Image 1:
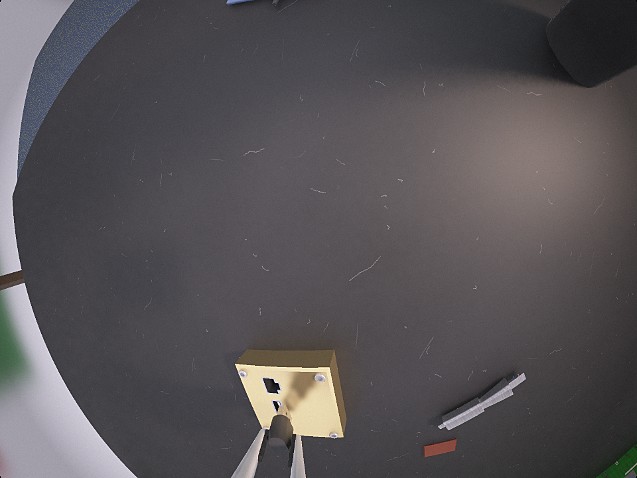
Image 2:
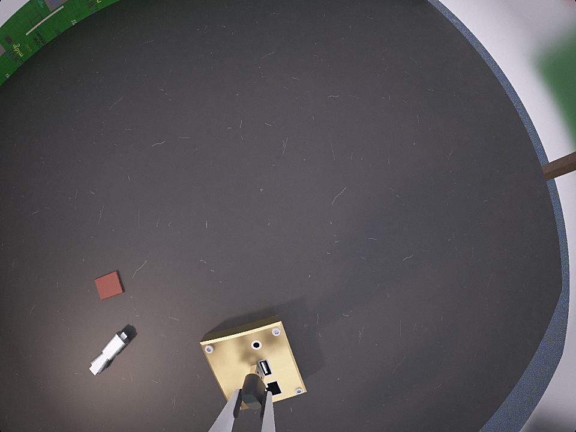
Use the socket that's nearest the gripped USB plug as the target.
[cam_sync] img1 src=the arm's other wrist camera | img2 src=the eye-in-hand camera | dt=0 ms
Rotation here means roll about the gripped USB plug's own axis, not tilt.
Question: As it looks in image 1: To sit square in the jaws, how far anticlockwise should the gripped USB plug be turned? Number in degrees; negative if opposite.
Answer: -25
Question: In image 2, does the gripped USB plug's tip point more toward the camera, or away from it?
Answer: Away
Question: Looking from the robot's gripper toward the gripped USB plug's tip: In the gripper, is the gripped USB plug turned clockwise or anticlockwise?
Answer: Anticlockwise
